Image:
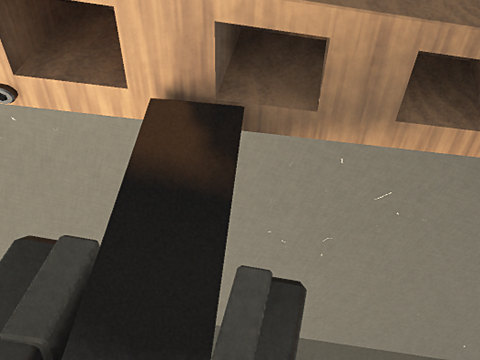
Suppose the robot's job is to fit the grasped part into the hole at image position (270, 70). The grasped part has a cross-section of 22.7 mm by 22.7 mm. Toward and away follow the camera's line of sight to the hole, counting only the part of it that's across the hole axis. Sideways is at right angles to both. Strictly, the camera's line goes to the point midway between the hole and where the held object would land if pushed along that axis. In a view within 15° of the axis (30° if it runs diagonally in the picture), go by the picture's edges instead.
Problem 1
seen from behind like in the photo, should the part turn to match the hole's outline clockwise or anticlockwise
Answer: anticlockwise

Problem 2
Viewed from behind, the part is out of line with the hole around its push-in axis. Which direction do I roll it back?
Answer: Counterclockwise

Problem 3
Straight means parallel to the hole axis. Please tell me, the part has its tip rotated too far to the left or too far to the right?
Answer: Too far to the left.

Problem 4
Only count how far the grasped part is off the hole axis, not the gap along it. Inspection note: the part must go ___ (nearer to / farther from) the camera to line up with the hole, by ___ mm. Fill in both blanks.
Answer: Nearer to, 27.0 mm

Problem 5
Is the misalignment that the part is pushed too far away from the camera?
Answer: Yes

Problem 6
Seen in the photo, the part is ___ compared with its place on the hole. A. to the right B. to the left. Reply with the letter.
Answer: B

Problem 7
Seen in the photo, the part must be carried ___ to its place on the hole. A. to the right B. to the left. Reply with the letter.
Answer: A

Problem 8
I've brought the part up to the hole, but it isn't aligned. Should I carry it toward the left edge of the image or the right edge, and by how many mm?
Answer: The right edge, 13.1 mm
